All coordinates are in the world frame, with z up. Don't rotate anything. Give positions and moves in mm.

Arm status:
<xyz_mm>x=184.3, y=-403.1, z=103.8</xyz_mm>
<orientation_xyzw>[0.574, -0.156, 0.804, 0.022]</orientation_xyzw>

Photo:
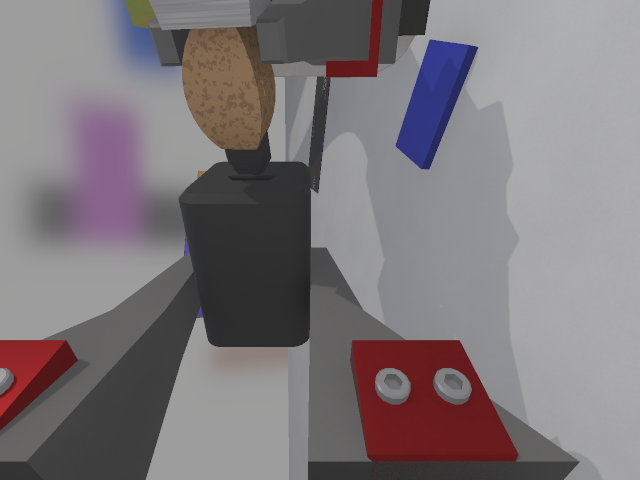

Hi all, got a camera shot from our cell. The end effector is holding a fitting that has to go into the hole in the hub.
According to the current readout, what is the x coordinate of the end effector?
184.3
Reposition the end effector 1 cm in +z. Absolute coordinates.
x=184.3, y=-403.1, z=113.8
